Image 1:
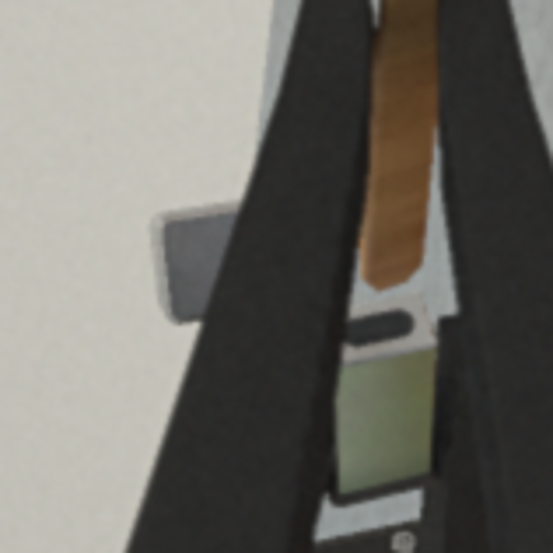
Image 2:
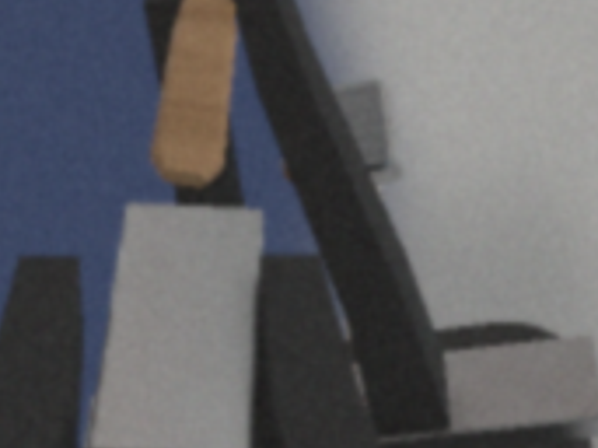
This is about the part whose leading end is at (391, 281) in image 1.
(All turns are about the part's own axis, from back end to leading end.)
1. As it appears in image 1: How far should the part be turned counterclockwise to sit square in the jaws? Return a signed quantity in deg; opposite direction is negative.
-22
